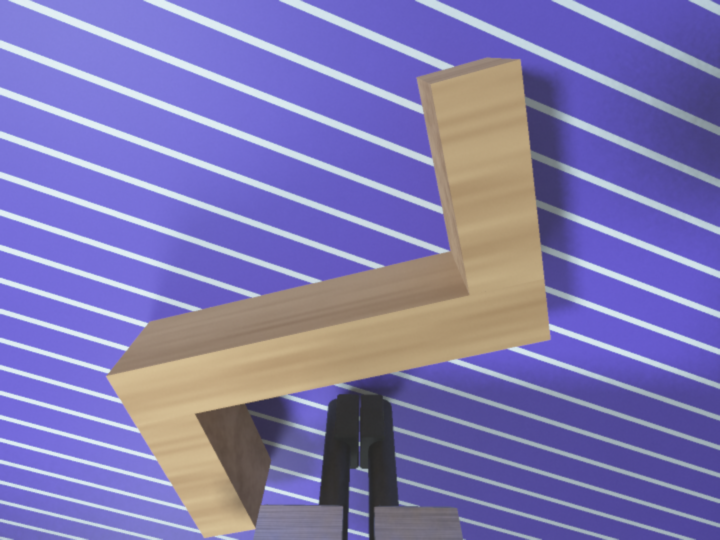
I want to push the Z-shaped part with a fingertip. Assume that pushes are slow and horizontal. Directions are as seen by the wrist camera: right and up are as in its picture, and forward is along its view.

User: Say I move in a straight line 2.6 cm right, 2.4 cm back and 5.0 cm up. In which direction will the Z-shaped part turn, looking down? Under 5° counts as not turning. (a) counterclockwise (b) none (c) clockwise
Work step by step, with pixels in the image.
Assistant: The push goes from (359, 409) to (474, 221).
In the image, it goes mostly up.
The center of mass is at (326, 329). Projected to the push's height, it's at (328, 313).
The push's line passes right of the center of mass.
Pushing up, right of the center of mass, turns it counterclockwise.
Answer: a

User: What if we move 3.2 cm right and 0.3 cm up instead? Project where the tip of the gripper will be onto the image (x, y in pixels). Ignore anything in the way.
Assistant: (473, 399)

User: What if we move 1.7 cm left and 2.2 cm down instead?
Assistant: (298, 488)
